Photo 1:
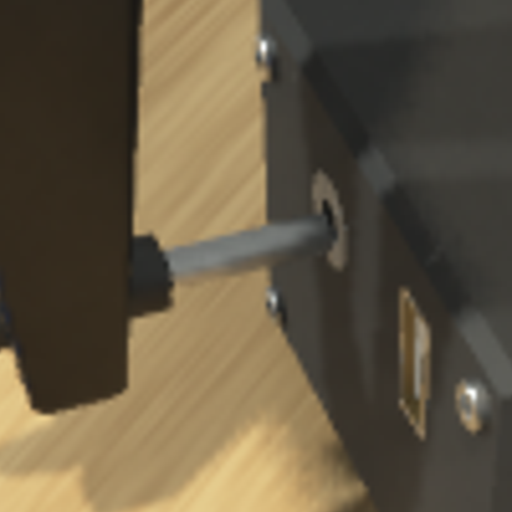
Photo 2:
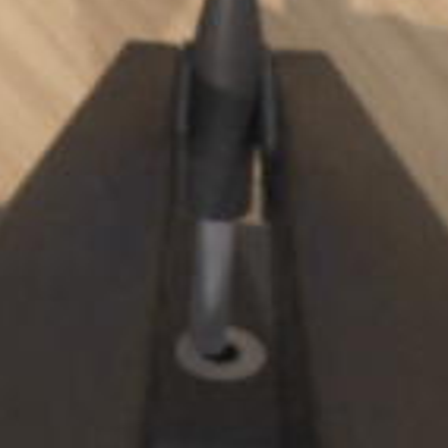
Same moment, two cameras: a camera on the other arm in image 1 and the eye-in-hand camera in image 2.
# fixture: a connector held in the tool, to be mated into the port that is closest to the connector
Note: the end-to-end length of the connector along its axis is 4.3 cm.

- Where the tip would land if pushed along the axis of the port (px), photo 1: [335, 230]
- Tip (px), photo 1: [330, 231]
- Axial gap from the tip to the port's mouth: 0.0 cm
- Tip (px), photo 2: [207, 347]
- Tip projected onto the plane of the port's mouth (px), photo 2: [207, 351]
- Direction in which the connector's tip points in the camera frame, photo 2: [-0.05, 0.94, 0.34]
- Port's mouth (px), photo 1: [329, 221]
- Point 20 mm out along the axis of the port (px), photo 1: [141, 265]
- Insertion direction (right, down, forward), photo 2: [-0.05, 0.94, 0.34]
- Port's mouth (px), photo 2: [220, 352]
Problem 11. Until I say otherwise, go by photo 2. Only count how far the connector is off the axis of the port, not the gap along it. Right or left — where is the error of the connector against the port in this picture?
Left
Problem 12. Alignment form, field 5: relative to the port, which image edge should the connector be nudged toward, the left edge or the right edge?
Right edge
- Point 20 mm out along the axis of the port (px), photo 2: [232, 192]
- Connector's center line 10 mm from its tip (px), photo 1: [237, 253]
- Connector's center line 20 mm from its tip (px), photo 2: [218, 187]
